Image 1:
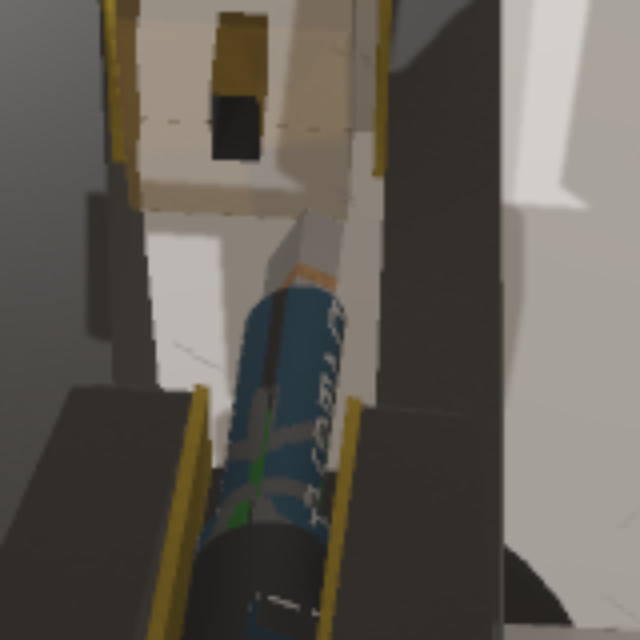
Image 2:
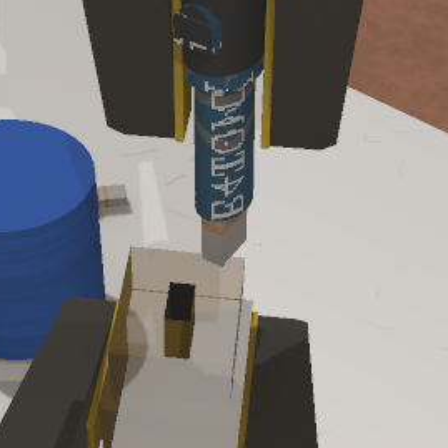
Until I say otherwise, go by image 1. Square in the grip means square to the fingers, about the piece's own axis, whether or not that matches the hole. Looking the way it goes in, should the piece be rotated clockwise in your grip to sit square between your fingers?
No
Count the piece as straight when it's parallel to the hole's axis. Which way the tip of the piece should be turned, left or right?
It should be turned to the left.
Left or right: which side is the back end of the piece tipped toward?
Left
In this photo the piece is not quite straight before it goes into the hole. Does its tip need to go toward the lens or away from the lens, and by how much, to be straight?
Toward the lens, 4°
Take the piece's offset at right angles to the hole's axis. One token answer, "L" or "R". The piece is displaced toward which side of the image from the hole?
R
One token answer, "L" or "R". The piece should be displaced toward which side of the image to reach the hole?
L
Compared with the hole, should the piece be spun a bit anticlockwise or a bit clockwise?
anticlockwise
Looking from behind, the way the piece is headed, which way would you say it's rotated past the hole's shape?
Clockwise.
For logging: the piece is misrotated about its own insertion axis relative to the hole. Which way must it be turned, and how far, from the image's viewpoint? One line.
counterclockwise 26 degrees
